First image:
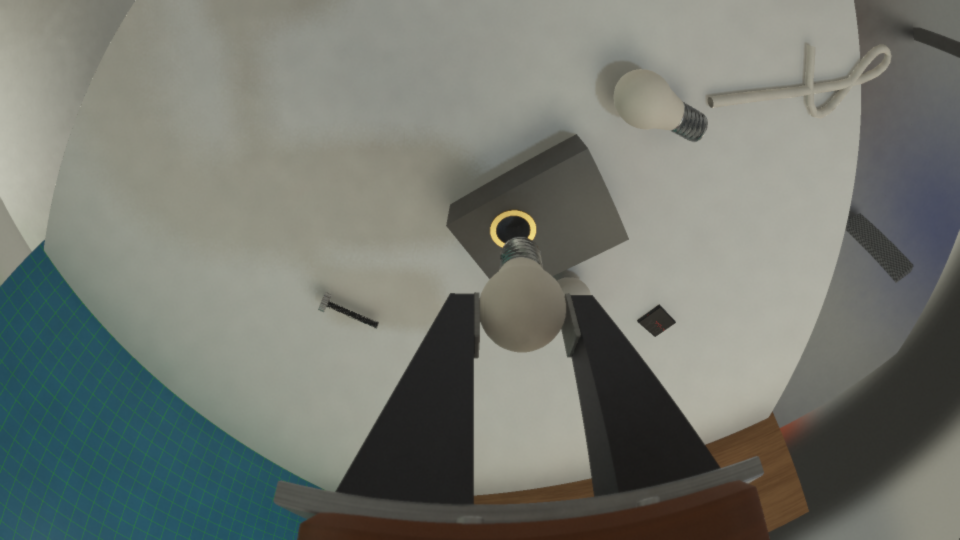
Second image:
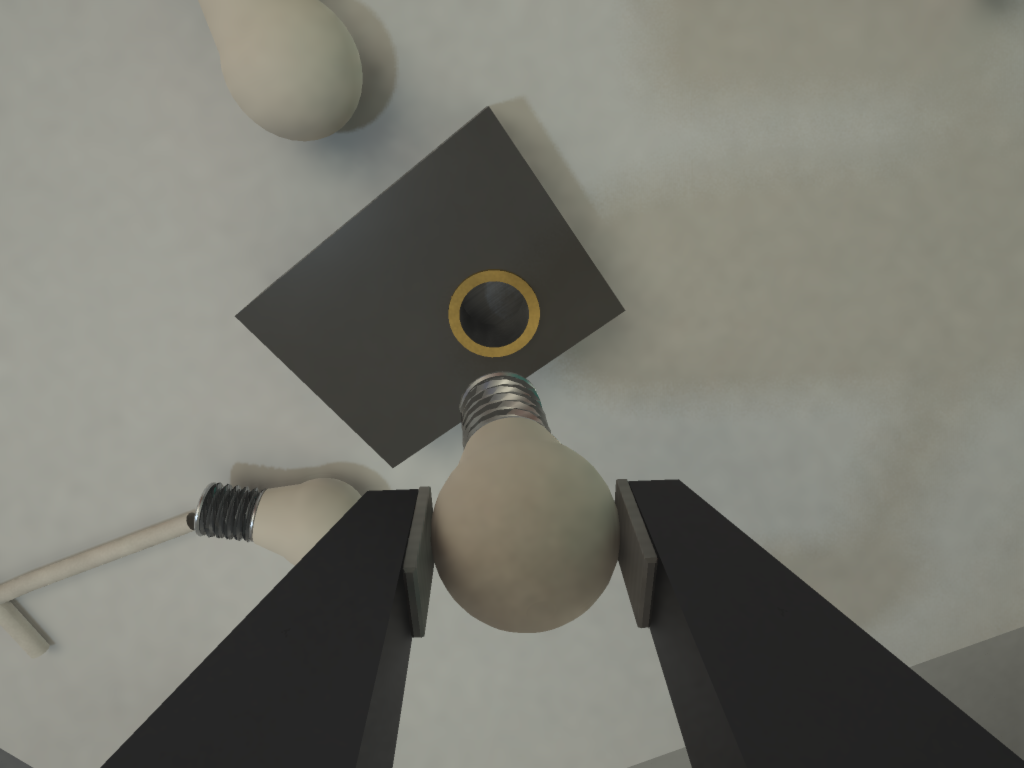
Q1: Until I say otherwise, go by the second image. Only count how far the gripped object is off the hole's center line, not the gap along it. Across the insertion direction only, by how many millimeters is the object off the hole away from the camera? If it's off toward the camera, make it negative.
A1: +8.4 mm
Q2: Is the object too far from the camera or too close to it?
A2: Too far from the camera, by 8.4 mm.
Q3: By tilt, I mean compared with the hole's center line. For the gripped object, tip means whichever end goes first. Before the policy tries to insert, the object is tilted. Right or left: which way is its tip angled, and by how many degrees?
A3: Left, 4 degrees
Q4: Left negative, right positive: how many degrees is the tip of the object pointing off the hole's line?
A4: -4°
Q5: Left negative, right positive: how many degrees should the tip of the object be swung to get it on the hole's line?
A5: 4°
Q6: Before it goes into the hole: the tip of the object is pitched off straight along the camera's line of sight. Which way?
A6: Toward the lens
